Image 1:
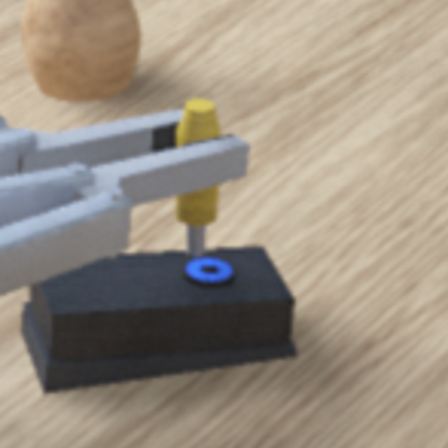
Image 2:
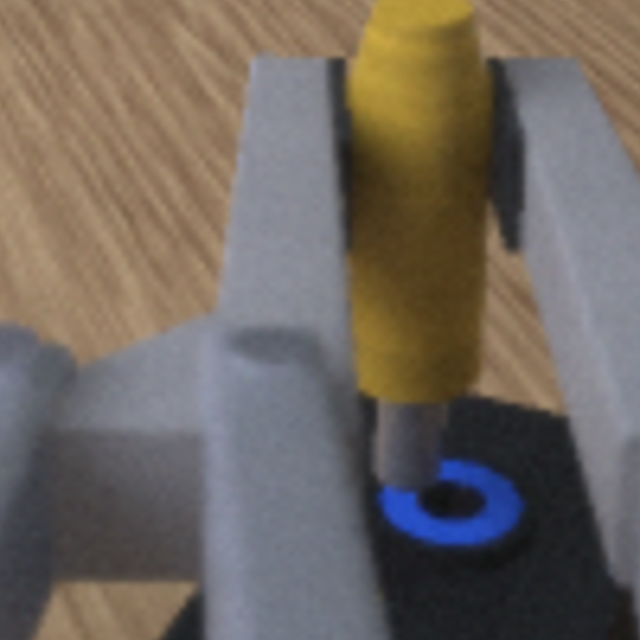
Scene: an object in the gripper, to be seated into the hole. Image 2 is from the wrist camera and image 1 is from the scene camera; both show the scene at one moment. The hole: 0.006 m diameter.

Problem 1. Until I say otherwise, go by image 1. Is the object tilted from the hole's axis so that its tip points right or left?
right

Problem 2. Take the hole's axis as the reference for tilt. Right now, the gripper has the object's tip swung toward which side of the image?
Right

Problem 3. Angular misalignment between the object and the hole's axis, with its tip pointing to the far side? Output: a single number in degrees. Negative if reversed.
1

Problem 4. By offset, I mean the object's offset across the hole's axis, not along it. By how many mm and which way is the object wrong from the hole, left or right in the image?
4.1 mm left

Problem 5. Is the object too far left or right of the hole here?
left

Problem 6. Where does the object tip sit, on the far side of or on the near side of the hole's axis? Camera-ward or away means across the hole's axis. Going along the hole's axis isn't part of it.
far side

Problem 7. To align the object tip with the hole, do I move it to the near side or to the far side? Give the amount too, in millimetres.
near side, 1.7 mm
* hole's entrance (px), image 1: x=209, y=269
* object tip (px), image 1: x=195, y=253
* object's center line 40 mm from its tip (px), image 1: x=200, y=114
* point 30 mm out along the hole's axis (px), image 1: x=217, y=166
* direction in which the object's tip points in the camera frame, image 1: [-0.02, 0.81, 0.59]
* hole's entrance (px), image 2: x=451, y=501
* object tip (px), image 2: x=407, y=478
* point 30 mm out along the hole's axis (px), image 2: x=463, y=177
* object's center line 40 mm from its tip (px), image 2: x=422, y=37
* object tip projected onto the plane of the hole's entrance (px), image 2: x=406, y=516
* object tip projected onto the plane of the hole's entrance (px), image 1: x=194, y=265

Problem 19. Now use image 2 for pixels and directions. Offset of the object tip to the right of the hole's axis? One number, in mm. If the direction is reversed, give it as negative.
-3.7

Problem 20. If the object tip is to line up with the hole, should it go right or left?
right
